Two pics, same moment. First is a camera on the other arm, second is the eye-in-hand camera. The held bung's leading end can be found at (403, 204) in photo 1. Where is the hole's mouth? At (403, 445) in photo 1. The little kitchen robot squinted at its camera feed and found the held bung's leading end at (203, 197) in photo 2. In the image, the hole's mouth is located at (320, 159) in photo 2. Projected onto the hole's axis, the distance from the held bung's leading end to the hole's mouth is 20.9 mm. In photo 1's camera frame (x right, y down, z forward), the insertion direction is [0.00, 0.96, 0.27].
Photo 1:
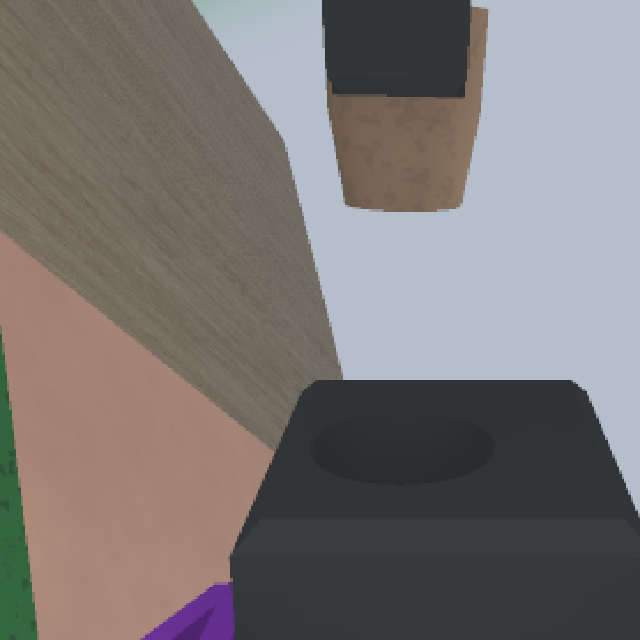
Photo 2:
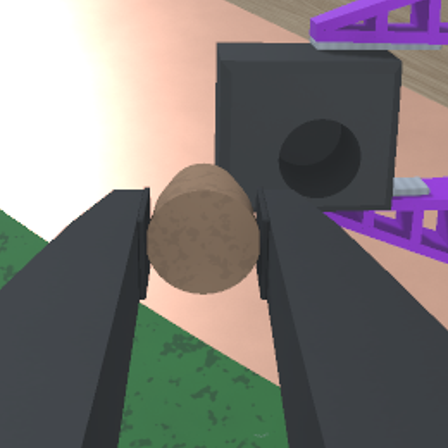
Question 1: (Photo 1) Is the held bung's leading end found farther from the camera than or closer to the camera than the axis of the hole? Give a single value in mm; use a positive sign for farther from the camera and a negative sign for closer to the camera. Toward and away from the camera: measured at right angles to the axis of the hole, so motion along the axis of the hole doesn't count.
27
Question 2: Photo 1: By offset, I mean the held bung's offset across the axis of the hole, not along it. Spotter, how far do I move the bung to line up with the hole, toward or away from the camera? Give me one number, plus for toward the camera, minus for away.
+27 mm
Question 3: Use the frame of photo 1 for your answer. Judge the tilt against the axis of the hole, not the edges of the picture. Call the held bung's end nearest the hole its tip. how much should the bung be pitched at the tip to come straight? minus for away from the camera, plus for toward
-2°
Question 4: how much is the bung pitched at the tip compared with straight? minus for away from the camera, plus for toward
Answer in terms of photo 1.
+2°
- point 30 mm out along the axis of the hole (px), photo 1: (399, 151)
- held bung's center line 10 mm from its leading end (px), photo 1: (404, 122)
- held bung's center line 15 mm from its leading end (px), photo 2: (203, 225)
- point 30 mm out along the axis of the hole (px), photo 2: (346, 209)
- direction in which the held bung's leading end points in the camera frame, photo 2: [0.00, -0.15, 0.99]
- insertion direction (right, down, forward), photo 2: [-0.03, -0.17, 0.98]
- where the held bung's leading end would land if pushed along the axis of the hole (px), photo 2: (200, 163)
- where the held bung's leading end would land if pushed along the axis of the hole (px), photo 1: (405, 363)
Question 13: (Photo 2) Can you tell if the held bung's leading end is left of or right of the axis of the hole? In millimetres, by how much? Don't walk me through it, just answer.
26 mm left
